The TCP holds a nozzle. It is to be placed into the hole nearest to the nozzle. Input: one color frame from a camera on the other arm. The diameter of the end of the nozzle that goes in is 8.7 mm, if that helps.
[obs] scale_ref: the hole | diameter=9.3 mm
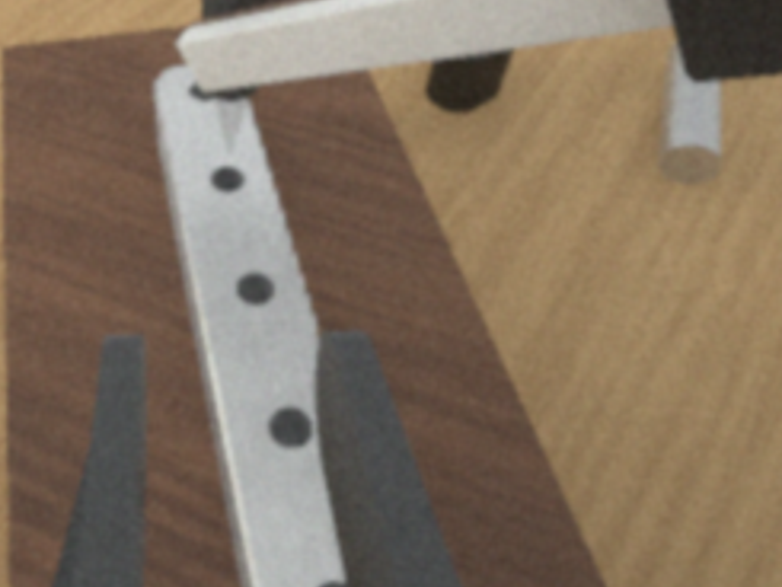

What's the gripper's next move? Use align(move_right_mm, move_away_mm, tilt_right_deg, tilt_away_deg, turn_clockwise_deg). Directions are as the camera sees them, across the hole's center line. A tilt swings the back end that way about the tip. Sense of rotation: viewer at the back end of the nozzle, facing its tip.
align(-0.2, 0.1, 0, 0, 0)
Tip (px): (229, 151)
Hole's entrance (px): (227, 179)
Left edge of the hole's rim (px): (209, 178)
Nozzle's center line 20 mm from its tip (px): (230, 92)
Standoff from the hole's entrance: 10.5 mm
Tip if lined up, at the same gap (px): (228, 151)
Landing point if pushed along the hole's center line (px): (228, 179)
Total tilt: 0.1°
